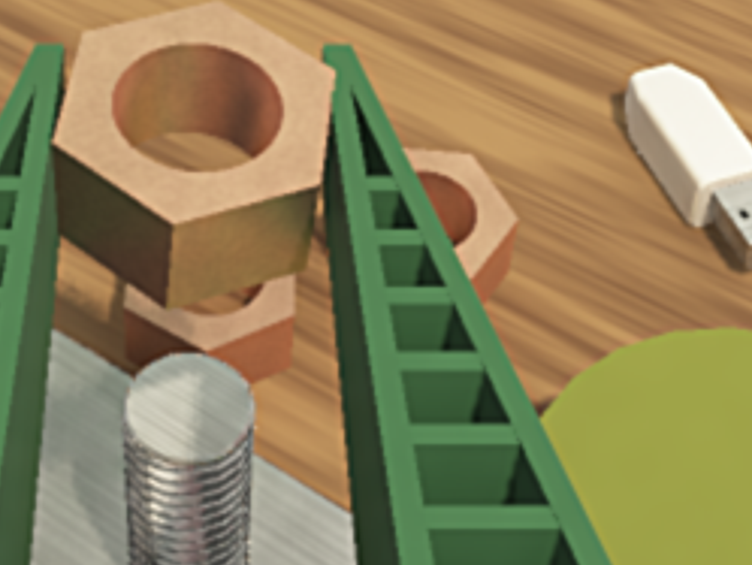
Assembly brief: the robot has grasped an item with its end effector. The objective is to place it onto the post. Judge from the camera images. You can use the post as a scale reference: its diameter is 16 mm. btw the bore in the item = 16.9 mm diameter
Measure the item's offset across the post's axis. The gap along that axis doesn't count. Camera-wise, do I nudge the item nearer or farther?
farther
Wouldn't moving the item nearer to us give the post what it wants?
No
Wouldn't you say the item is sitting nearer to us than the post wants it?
Yes
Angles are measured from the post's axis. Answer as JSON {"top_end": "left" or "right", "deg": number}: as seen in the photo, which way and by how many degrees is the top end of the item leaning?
{"top_end": "right", "deg": 3}
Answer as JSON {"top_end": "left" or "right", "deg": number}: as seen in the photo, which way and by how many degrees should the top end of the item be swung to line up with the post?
{"top_end": "left", "deg": 3}
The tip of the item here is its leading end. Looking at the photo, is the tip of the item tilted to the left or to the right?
To the left.
